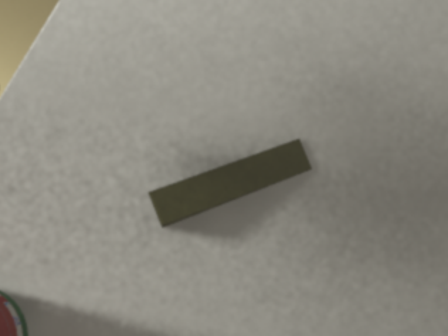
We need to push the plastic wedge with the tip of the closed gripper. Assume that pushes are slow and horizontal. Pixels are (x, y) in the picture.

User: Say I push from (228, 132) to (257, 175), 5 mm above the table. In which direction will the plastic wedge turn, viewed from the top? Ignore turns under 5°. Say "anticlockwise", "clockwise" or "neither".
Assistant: clockwise
